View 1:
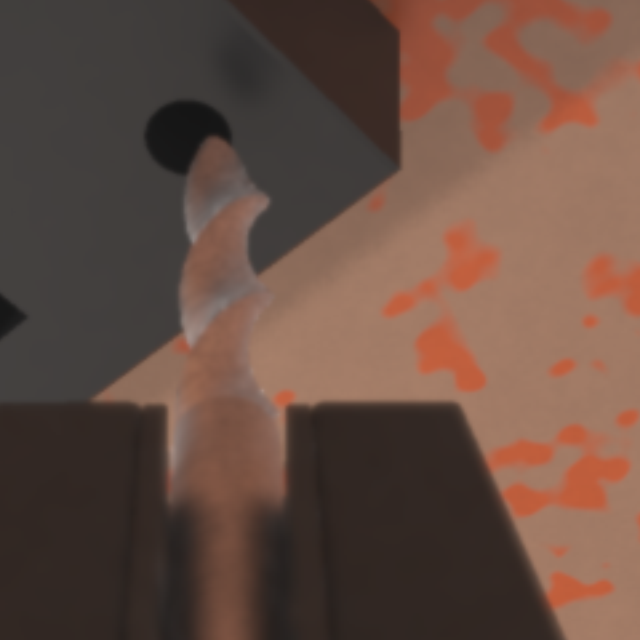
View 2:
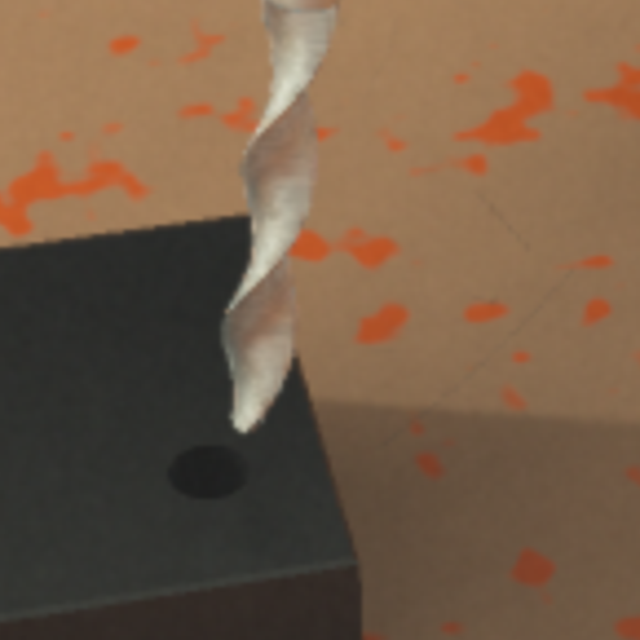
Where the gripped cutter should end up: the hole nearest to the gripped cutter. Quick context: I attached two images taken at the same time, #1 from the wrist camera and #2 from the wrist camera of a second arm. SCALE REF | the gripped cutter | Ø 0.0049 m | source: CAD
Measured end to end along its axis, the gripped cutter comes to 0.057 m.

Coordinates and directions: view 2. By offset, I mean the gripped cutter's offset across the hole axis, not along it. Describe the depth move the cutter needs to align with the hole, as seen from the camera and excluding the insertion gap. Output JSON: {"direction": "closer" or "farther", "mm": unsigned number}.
{"direction": "farther", "mm": 1}

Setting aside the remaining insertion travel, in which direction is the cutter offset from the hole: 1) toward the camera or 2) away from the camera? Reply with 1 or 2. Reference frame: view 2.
1

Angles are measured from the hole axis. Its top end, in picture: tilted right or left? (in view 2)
right

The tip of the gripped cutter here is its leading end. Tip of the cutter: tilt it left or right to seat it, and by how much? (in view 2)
Right by 8.9°

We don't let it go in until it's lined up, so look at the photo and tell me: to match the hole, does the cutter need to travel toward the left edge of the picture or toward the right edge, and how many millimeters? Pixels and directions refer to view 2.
Toward the left edge, 3 mm

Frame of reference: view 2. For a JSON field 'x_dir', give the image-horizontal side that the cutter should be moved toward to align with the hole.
left

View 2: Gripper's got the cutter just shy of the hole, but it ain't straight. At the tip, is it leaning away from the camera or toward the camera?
Toward
